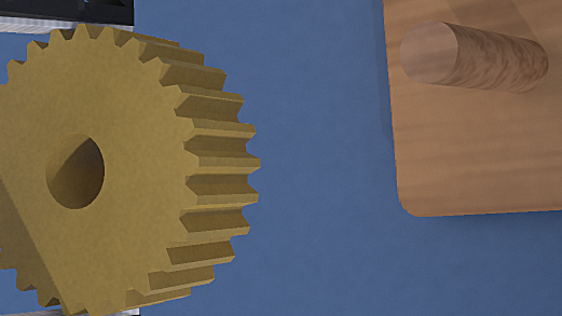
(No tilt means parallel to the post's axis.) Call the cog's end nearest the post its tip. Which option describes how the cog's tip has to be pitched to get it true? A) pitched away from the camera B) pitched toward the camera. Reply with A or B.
B
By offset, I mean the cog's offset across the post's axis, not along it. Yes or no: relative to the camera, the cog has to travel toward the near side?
Yes
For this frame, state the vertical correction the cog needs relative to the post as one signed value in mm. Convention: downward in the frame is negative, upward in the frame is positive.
+21.2 mm
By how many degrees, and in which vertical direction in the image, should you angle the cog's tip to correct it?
1.9° up
